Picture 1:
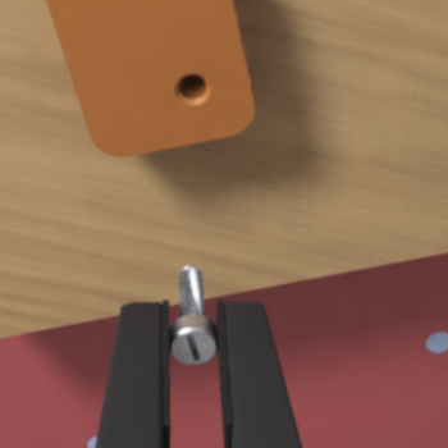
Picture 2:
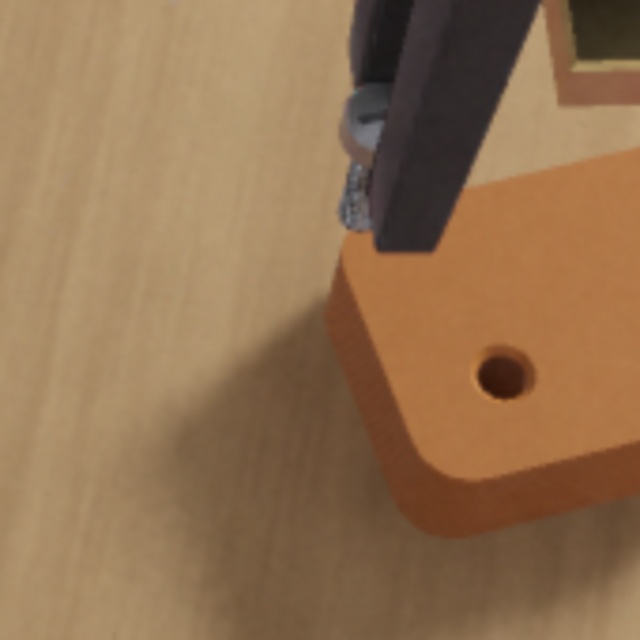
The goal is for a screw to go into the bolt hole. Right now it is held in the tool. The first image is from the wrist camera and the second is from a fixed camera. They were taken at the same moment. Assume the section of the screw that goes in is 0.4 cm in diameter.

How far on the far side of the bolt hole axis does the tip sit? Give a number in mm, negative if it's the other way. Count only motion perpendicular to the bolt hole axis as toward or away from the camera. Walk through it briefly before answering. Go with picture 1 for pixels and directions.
Picture 1: tip at (190, 274), bolt hole at (192, 89)
Picture 2: tip at (358, 215), bolt hole at (503, 374)
Let g be the gap along the axis, d the offset away from picture 1's camera, and s the offset to the right in picture 1
s ≈ -1.9 mm
In picture 1 it looks 30.7 mm out along the axis: 0.47 g + 0.88 d + 0.01 s = 30.7
In picture 2 it looks 9.5 mm out along the axis: 0.49 g - 0.39 d - 0.78 s = 9.5
Solving: g = 31.0 mm, d = 18.4 mm
Final answer: 18.4
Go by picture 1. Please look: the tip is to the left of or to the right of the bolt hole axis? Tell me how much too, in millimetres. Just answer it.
1.9 mm left
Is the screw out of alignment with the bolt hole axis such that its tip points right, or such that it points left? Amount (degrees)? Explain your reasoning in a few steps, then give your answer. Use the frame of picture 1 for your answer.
Tip at (190, 274)
10 mm back along its center line: (192, 313)
If it were straight, that would be at (192, 313)
The difference has a component of 0.0 px right
At about 6.24 px/mm, that's 0.0 / 6.24 = 0.0 mm
Its back end leans asin(0.0 / 10) = 0° that way
Final answer: 0°
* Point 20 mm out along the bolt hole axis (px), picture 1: (196, 147)
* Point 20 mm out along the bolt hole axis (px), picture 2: (536, 275)
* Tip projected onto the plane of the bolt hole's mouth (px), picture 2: (315, 370)
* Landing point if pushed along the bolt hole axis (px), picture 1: (186, 175)
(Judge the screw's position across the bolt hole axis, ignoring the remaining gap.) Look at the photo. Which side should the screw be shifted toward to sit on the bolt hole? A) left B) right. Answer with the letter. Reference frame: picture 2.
B
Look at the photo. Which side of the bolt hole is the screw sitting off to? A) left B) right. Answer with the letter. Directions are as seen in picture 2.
A
